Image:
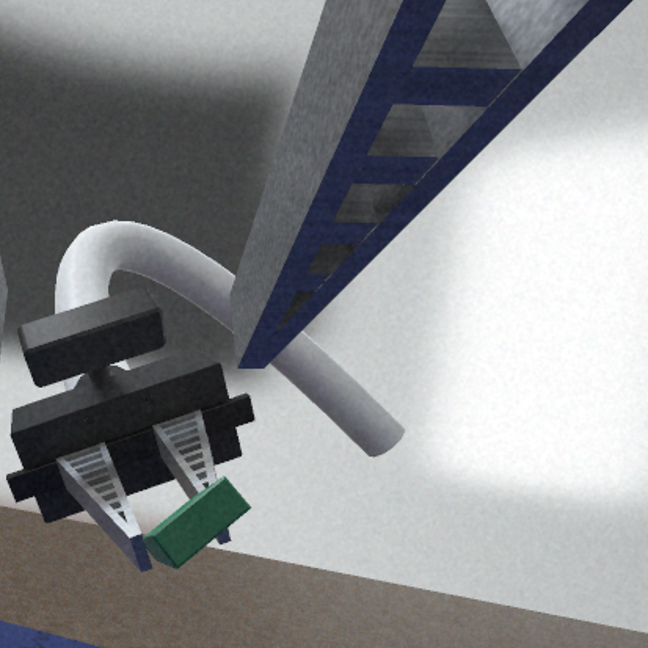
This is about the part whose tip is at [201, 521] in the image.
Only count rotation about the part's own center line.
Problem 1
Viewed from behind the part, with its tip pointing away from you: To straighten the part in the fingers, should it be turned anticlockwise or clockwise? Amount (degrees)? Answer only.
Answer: Anticlockwise, 19°

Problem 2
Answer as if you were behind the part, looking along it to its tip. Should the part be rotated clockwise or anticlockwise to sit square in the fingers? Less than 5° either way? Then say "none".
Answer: Anticlockwise

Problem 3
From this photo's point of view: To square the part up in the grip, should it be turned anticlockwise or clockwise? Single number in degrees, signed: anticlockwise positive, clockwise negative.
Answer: -19

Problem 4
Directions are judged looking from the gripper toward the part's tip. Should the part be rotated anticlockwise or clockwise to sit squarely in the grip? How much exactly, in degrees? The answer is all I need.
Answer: Anticlockwise, 19°
